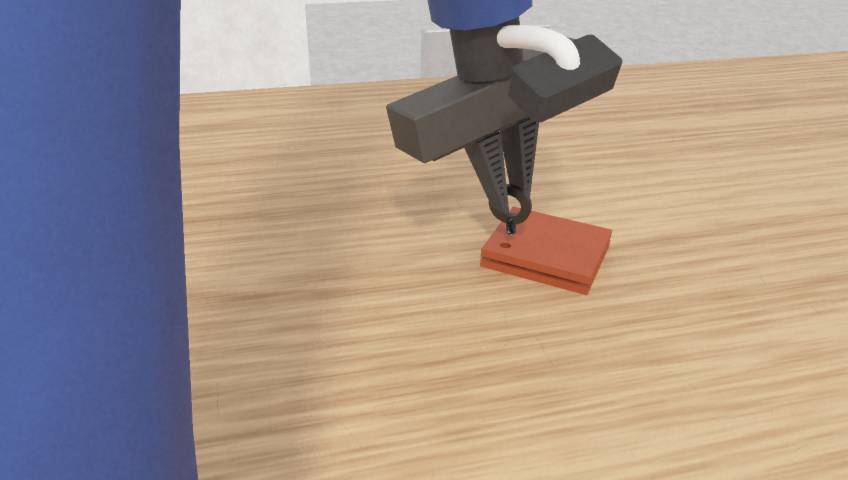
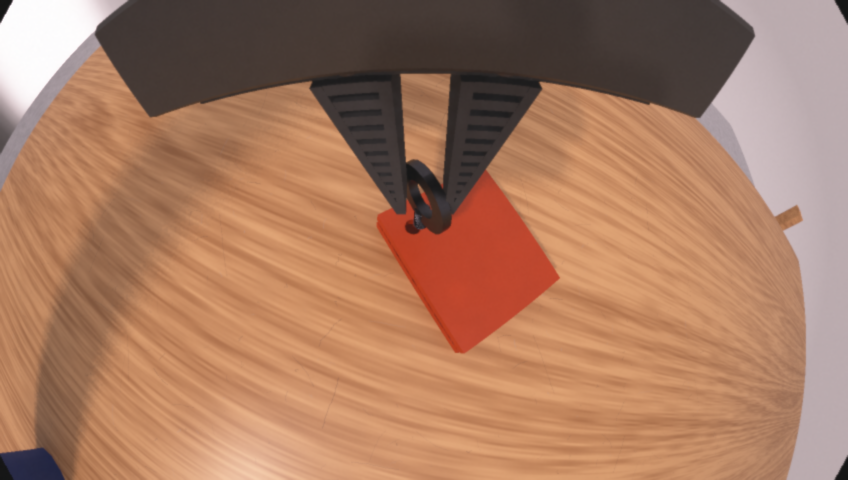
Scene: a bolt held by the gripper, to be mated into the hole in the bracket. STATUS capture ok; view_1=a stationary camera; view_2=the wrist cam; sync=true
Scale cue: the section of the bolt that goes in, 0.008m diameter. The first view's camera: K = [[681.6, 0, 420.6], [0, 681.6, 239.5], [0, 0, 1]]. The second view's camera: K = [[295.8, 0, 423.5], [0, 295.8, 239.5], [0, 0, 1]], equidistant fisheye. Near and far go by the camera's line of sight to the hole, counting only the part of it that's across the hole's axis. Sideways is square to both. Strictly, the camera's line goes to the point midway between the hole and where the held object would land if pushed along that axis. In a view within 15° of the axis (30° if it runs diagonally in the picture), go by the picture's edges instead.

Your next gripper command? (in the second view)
Tilt the bolt's top 6.9 degrees to the right, pivoting on its lower end. Move the bolt 3 mm to the left and 2 mm further from the camera. Then guide it straight in.
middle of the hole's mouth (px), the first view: (505, 244)
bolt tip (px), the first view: (511, 232)
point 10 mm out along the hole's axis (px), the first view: (506, 234)
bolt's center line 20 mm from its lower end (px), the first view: (510, 211)
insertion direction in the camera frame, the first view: [-0.01, 0.85, 0.53]
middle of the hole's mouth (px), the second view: (413, 226)
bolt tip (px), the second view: (420, 223)
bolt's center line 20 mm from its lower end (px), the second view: (423, 204)
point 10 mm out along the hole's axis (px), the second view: (416, 219)
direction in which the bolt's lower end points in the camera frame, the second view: [-0.07, 0.38, 0.92]
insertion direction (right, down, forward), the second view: [-0.18, 0.33, 0.92]
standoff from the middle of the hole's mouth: 13 mm
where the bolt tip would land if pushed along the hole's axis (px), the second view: (416, 232)
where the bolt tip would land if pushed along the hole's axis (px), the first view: (509, 246)
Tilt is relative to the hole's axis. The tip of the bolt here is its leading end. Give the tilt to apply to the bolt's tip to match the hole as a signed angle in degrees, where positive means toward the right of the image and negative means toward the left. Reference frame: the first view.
-6.5°
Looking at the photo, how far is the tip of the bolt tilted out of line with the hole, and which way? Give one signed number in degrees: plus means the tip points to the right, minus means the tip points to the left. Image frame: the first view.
6.5°
